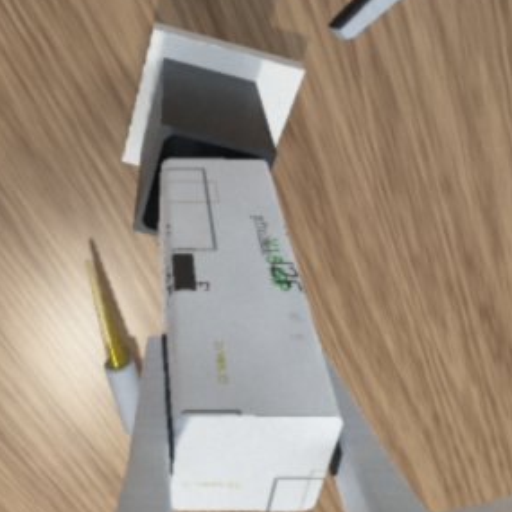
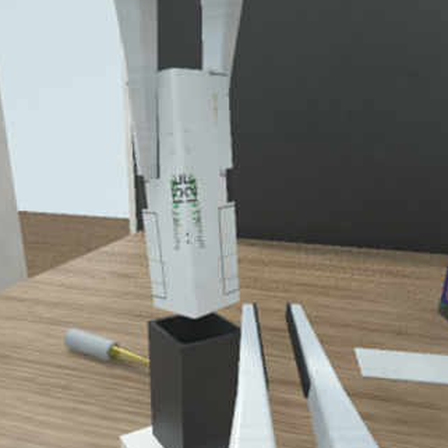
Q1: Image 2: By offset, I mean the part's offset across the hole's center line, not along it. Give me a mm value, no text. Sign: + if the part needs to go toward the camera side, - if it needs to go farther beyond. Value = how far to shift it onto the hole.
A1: -2.8
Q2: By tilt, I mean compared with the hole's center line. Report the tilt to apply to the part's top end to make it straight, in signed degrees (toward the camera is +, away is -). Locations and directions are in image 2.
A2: +2°
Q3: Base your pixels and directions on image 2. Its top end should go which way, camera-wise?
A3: Toward the camera.
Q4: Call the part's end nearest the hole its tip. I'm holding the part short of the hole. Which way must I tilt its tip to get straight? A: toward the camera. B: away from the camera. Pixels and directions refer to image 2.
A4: B
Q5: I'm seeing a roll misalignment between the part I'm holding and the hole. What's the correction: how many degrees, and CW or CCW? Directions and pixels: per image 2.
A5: 13° CW
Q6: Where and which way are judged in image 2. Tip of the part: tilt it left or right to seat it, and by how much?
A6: Left by 5°
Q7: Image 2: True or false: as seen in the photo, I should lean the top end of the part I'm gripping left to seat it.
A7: False
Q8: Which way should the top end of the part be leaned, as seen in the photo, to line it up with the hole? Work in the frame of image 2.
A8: Right
